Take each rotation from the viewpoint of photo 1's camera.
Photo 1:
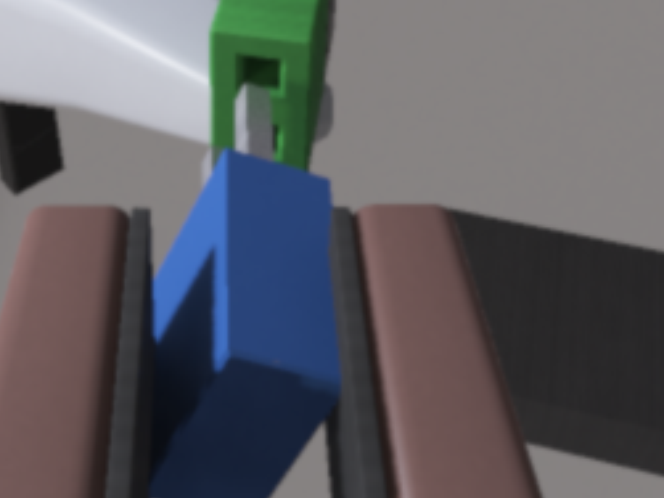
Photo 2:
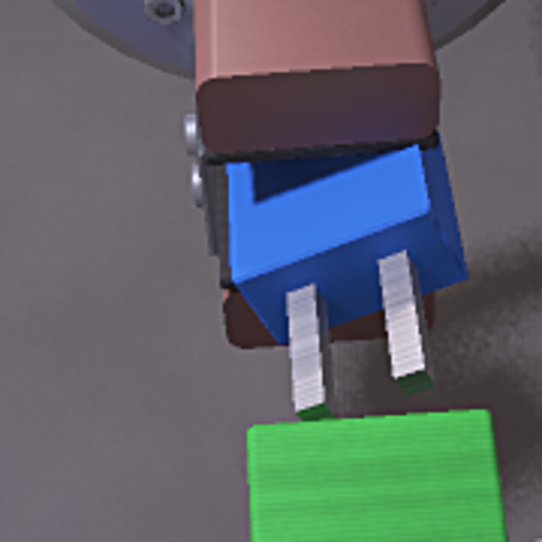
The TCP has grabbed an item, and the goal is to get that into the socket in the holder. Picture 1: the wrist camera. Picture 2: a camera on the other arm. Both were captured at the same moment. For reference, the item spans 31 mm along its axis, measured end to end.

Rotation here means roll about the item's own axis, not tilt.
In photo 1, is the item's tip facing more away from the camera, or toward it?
Away

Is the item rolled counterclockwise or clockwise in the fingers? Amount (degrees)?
Clockwise, 22°

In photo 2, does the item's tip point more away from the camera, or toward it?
Toward

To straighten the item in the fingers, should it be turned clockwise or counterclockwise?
Counterclockwise
